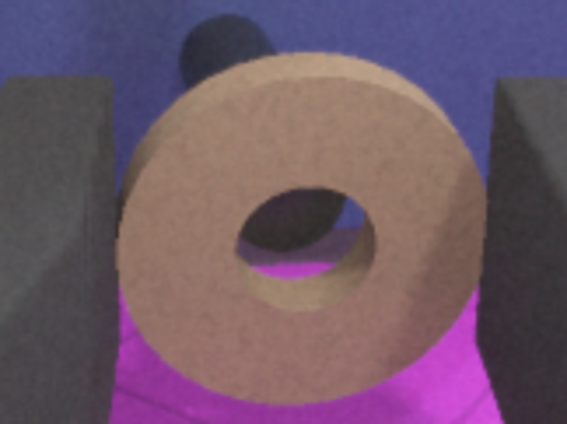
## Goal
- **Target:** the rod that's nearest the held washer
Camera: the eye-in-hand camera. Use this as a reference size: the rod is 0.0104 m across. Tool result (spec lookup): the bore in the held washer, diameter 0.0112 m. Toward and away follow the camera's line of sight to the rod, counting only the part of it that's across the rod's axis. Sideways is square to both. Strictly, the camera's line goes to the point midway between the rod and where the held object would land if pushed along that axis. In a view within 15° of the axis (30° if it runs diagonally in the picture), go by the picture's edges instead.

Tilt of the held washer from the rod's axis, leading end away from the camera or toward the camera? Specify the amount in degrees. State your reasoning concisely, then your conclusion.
If it were straight, the held washer would be seen about 28° from end-on
It's seen about 31° from end-on
Its tail end leans 31 - 28 = 3° away from the camera, so its leading end points toward the camera
=> 3 degrees toward
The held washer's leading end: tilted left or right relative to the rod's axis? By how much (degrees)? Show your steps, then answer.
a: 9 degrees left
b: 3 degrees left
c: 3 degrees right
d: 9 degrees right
Leading end at (296, 219)
10 mm back along its center line: (316, 284)
If it were straight, that would be at (321, 276)
The difference has a component of 7.0 px left
At about 13.4 px/mm, that's 7.0 / 13.4 = 0.5 mm
Its tail end leans asin(0.5 / 10) = 3° that way, so its leading end points right
=> c
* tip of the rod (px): (286, 196)
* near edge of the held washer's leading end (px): (228, 67)
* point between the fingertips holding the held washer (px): (300, 216)
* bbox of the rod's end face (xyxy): [225, 139, 346, 251]
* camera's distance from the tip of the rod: 11.5 cm
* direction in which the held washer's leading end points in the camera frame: [-0.12, -0.44, 0.89]
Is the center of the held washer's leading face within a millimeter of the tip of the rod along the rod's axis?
no
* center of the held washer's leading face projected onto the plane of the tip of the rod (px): (286, 197)
